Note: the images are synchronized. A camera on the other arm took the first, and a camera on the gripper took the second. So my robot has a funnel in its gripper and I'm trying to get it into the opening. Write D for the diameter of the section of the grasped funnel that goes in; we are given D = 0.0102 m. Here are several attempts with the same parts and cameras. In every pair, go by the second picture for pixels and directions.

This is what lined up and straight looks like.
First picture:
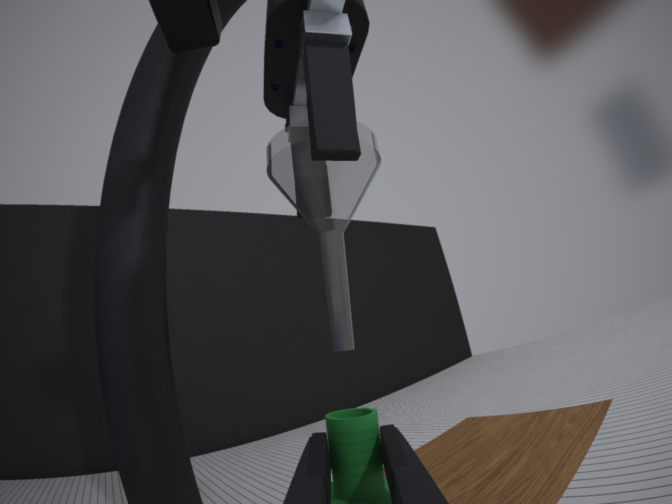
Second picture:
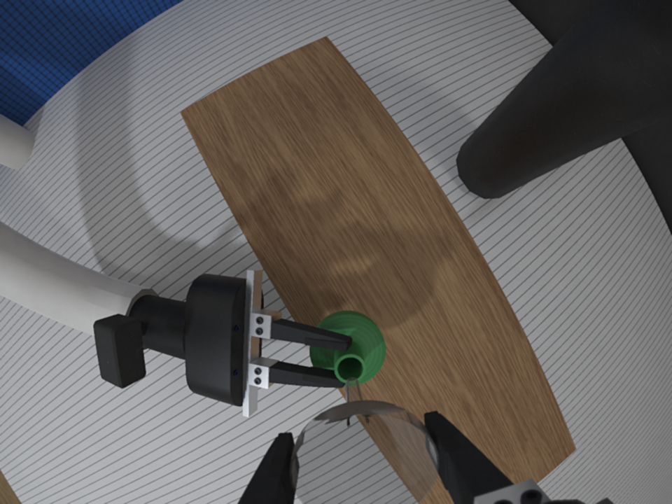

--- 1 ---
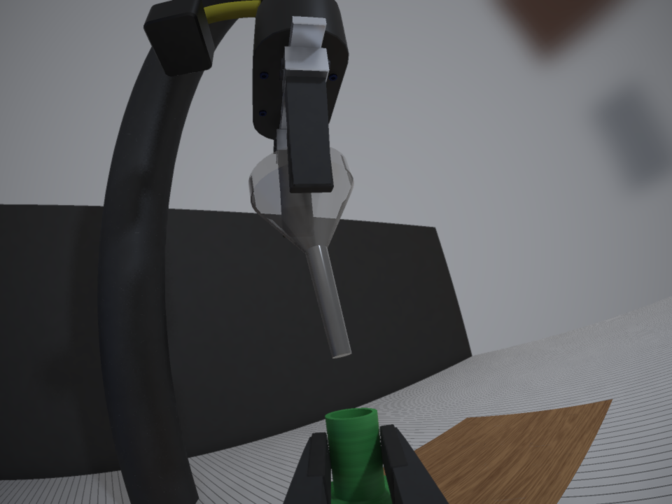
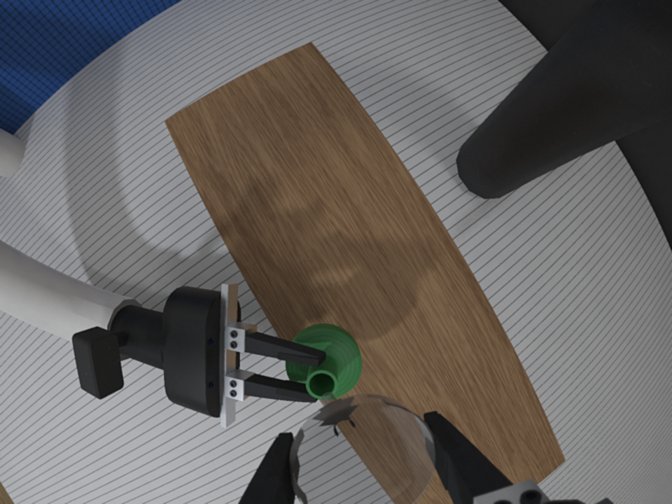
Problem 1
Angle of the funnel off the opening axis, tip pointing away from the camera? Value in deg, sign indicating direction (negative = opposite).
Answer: 8
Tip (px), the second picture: (328, 398)
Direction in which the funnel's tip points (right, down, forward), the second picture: [-0.17, 0.12, 0.98]
